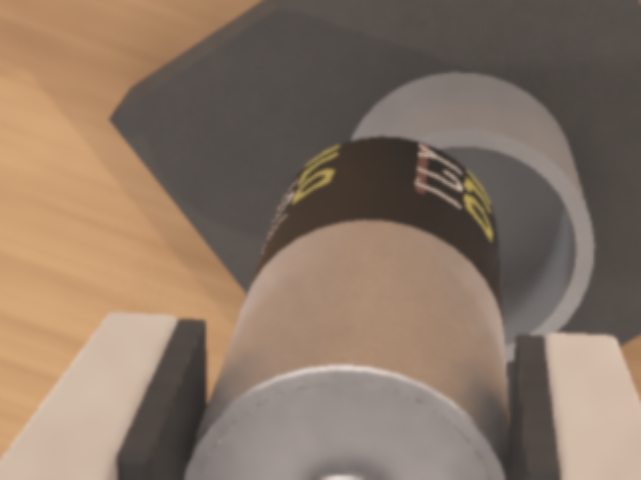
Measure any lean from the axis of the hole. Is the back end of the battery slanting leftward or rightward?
It slants leftward.

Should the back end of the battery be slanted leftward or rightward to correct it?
It should be slanted rightward.

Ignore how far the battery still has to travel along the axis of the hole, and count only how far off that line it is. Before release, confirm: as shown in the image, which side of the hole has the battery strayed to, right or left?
Left

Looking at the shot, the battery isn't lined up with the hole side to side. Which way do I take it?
Right

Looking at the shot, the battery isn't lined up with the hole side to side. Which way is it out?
Left

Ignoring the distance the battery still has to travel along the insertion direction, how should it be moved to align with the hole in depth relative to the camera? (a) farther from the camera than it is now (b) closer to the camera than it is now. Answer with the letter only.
a

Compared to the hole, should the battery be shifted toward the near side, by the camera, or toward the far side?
Toward the far side, 6.2 mm.
